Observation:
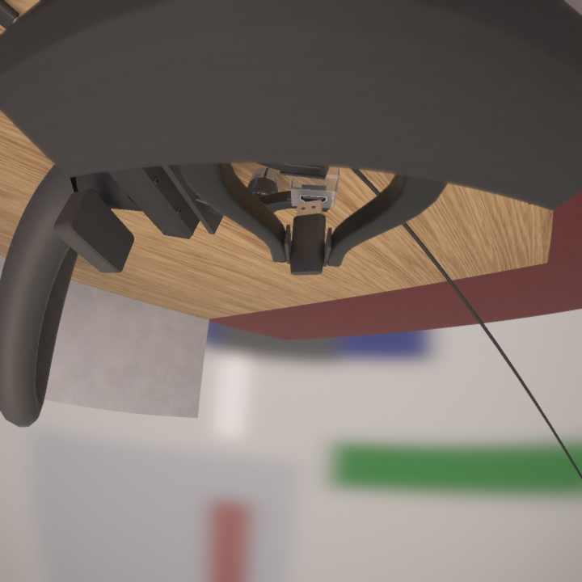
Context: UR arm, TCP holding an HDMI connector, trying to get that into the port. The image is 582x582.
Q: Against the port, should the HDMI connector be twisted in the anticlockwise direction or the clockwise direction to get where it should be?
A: clockwise

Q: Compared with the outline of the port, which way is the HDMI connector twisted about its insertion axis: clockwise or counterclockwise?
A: It's twisted counterclockwise.

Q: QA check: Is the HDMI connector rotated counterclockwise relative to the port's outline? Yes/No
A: Yes

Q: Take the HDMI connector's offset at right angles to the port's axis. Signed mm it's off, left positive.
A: 1.6 mm

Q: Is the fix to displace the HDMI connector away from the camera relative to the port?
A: Yes

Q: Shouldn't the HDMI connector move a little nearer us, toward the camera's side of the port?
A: No

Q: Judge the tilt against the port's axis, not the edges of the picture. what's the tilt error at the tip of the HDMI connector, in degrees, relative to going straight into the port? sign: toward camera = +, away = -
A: +9°

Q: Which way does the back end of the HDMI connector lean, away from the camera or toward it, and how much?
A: Away from the camera, 9 degrees.
